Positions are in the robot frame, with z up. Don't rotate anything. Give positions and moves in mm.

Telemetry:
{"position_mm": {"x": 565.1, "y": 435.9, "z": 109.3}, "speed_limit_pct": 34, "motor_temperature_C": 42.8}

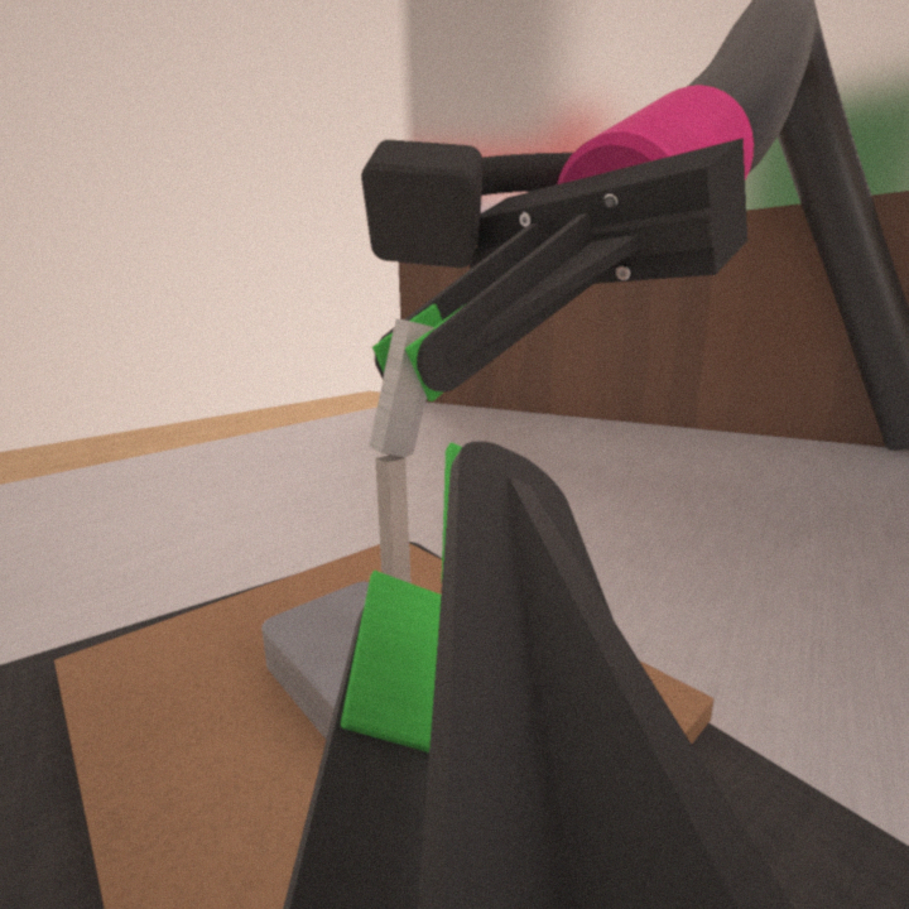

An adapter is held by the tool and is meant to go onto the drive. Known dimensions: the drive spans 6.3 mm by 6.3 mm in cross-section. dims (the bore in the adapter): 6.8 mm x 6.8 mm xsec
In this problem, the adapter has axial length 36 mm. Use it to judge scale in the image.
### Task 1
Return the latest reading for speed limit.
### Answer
34%
